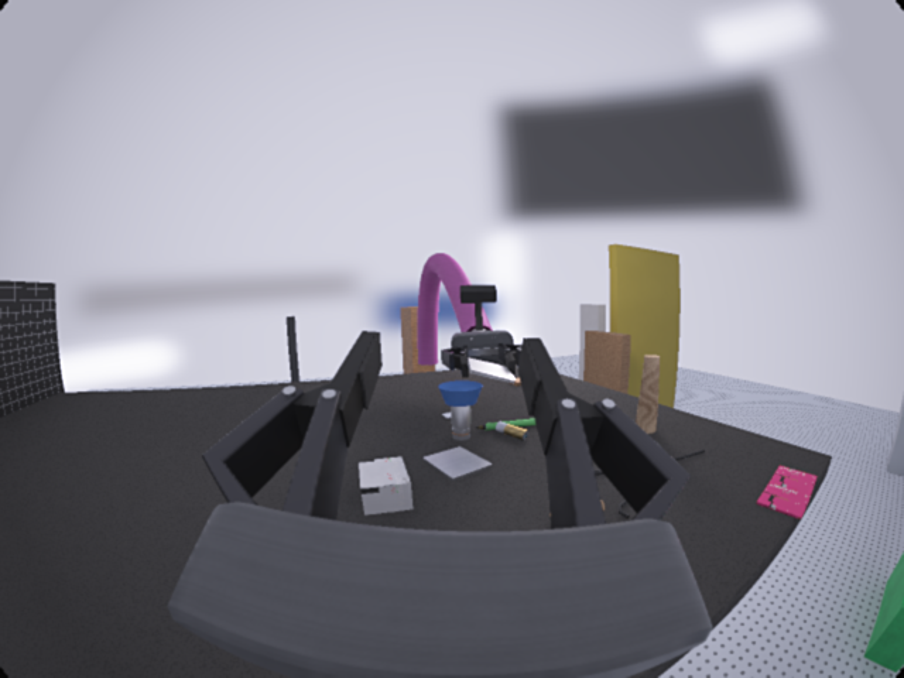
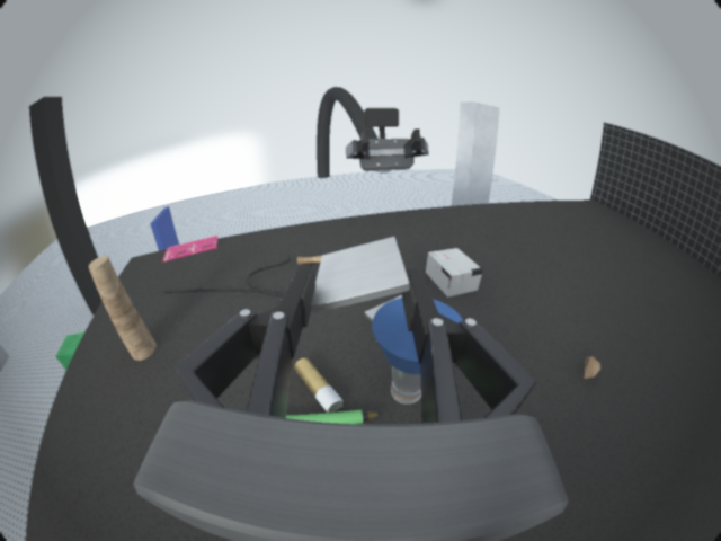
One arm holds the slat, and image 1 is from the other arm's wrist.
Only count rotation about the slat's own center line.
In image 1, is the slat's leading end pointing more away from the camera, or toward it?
Toward
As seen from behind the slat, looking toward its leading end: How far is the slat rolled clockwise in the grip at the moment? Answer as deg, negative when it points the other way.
-18
